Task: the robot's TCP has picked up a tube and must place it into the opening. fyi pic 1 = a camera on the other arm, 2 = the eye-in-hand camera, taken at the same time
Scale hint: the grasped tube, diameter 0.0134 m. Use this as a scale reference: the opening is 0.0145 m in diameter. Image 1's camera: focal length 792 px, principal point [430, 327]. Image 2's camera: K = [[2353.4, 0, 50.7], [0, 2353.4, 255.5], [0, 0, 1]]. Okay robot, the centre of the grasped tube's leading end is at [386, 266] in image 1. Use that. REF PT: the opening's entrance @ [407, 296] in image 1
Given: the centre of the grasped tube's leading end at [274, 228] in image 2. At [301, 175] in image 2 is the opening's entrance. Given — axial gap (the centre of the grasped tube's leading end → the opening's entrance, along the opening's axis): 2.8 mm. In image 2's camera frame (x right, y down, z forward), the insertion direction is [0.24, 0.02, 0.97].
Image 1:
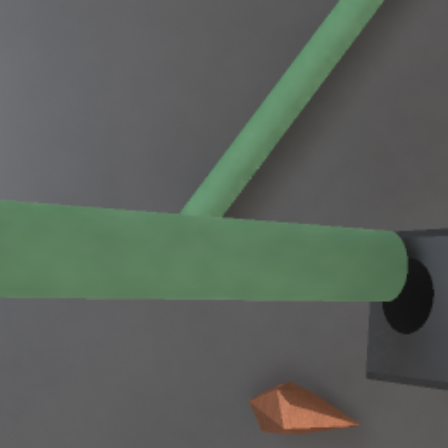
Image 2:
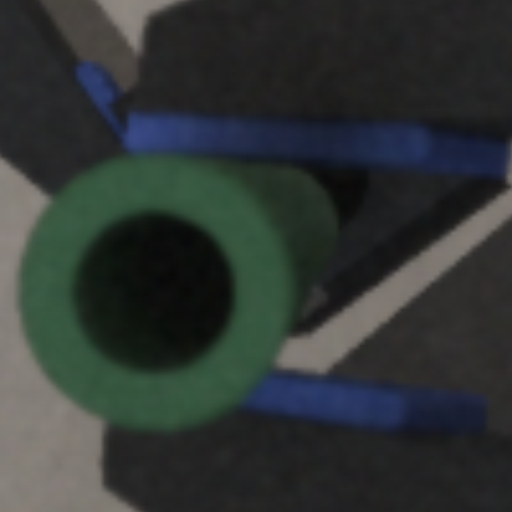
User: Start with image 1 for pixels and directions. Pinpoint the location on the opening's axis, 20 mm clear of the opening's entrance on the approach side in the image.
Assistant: [321, 288]
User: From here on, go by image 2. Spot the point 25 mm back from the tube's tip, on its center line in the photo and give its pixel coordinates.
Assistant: [263, 234]
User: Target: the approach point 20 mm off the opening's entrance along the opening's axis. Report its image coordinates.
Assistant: [274, 165]
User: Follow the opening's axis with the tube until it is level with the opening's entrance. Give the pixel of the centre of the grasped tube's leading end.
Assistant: [277, 229]
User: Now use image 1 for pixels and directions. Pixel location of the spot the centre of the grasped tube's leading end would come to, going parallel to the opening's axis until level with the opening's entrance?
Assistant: [397, 267]
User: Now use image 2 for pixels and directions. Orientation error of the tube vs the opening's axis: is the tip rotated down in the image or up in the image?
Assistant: up
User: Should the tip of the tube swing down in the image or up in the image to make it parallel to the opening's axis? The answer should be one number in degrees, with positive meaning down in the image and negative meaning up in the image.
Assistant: 3
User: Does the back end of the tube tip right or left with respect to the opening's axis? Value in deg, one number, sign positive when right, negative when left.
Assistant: 6
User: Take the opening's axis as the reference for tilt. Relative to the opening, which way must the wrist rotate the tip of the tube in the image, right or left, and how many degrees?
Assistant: Right, 6 degrees
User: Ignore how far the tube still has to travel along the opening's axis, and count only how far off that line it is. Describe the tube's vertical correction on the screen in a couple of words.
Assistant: Move it up
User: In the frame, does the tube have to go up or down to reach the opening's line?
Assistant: It has to go up in the frame.
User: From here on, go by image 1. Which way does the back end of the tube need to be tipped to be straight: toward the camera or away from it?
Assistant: The back end needs to be tipped toward the camera.
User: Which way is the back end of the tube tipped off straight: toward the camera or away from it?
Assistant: The back end is tipped away from the camera.
